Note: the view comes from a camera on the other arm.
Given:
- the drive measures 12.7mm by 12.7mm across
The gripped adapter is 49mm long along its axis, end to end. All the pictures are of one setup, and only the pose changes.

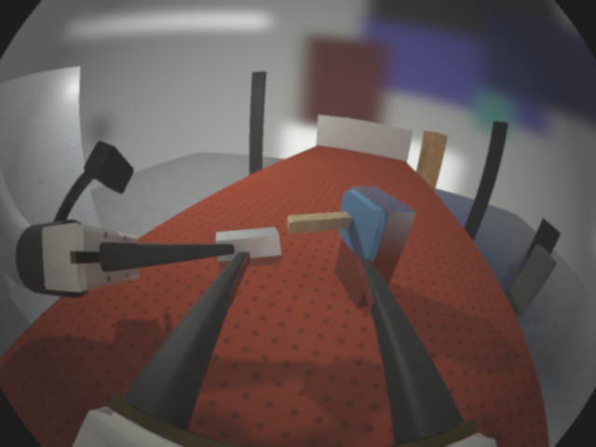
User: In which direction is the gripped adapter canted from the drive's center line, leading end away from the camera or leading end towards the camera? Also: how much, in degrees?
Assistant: 0°
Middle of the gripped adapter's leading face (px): (277, 245)
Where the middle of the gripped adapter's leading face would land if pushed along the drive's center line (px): (292, 243)
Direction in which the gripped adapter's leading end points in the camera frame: [0.96, -0.08, 0.28]
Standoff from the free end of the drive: 13.1 mm

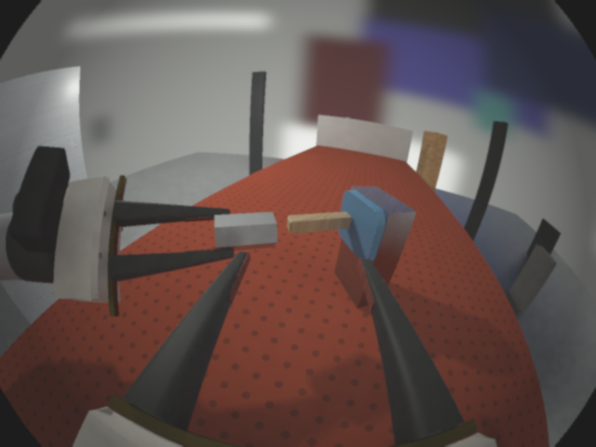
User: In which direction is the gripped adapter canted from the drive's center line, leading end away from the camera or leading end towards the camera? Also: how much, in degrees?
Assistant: Away, 4°
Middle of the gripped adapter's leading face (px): (273, 229)
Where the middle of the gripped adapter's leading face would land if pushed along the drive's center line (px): (289, 228)
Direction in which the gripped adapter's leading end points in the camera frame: [0.94, -0.06, 0.35]
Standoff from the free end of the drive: 14.5 mm

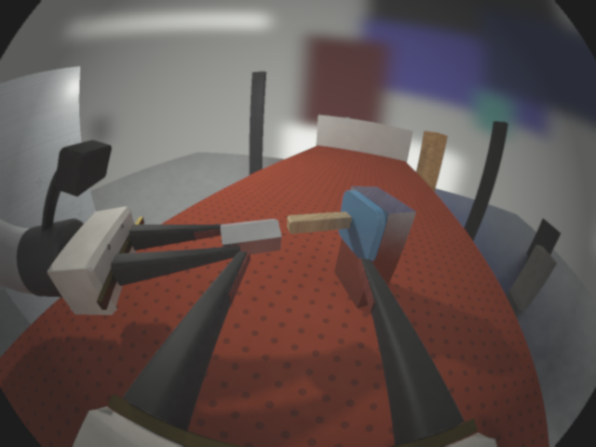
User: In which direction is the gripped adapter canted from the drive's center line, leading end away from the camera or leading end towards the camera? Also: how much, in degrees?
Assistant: Away, 3°
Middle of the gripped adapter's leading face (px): (277, 234)
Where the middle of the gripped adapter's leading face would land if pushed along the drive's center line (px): (287, 233)
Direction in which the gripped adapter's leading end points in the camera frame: [0.94, -0.12, 0.33]
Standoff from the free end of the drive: 10.0 mm

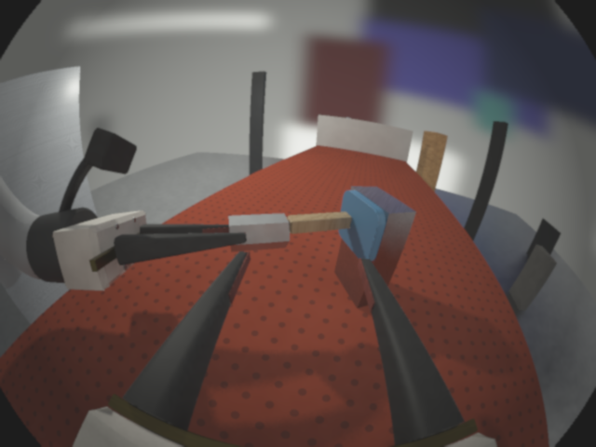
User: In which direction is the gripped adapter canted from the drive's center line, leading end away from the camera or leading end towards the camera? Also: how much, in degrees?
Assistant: Away, 3°
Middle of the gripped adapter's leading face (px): (285, 230)
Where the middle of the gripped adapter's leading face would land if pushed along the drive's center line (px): (288, 230)
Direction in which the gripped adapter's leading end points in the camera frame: [0.94, -0.05, 0.32]
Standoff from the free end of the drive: 3.0 mm

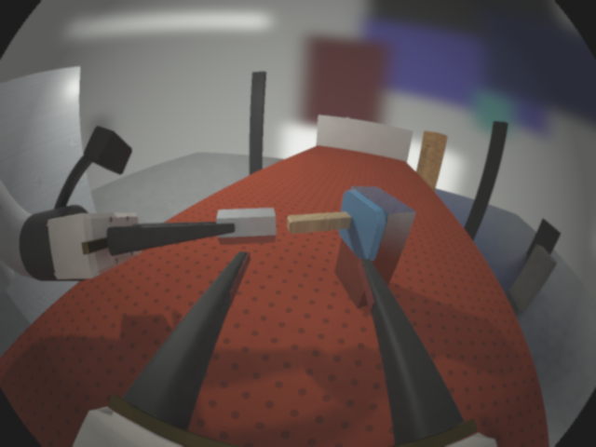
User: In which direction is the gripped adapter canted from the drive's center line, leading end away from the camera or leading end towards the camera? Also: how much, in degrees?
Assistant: Towards, 3°
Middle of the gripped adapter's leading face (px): (274, 225)
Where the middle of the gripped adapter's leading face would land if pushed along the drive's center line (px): (287, 224)
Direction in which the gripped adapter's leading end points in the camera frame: [0.97, -0.04, 0.22]
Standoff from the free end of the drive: 12.2 mm

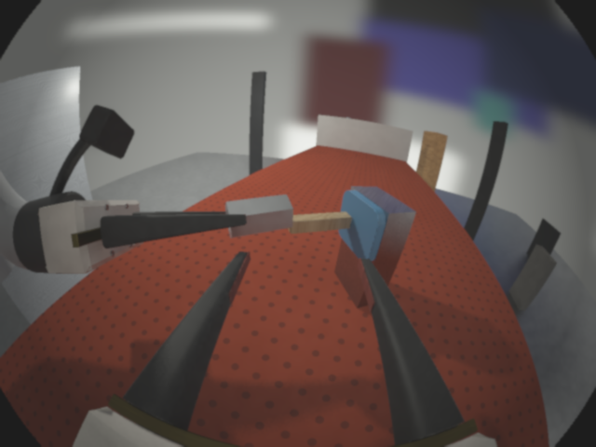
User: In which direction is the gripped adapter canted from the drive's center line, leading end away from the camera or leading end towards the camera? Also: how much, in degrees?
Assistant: Away, 8°
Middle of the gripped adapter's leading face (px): (286, 211)
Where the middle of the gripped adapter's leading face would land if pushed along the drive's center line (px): (290, 211)
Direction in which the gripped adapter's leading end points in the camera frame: [0.90, -0.15, 0.40]
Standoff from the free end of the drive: 3.2 mm

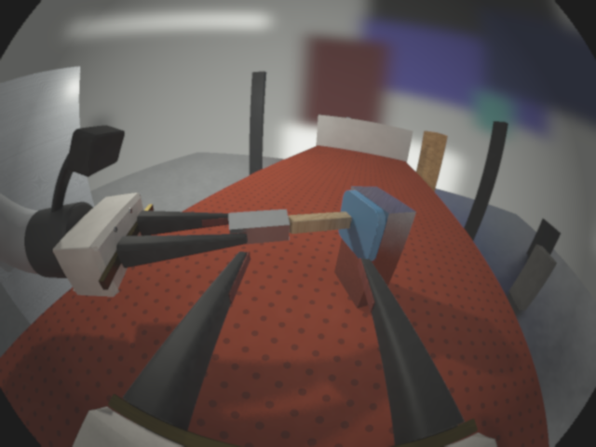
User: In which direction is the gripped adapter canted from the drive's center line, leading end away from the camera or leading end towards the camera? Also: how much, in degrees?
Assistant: 0°
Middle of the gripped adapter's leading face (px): (285, 225)
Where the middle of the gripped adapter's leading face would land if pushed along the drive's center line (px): (288, 224)
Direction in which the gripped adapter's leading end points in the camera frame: [0.96, -0.08, 0.28]
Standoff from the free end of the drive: 2.4 mm

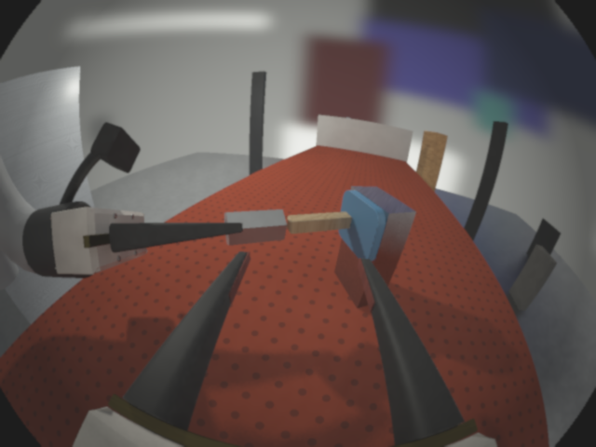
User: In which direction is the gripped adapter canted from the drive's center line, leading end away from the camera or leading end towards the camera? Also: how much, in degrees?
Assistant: Away, 10°
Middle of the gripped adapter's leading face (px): (280, 224)
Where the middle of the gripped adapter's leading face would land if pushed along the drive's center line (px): (286, 223)
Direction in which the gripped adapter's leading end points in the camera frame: [0.90, -0.07, 0.44]
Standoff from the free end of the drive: 6.0 mm
